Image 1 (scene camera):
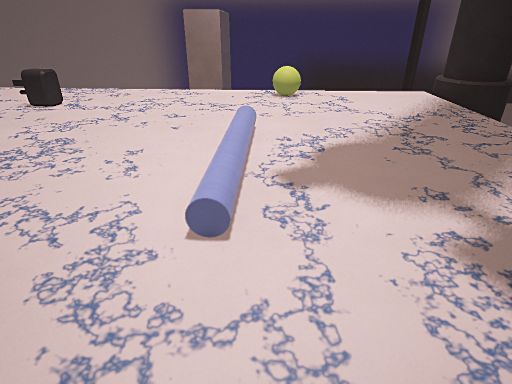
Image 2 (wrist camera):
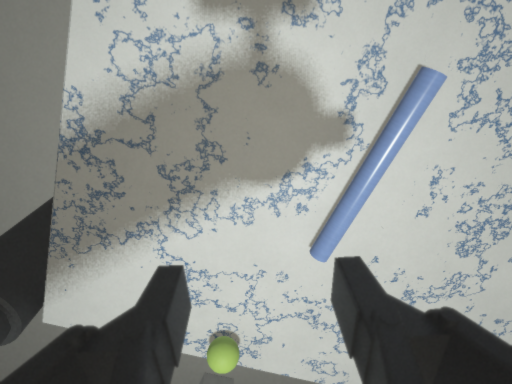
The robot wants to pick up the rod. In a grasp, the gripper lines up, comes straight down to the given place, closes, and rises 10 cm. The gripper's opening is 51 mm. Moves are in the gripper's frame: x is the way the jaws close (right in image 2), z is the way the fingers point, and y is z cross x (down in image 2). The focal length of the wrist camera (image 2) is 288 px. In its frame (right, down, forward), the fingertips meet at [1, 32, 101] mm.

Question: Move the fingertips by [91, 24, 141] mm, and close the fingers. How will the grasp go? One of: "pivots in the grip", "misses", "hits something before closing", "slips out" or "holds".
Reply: holds
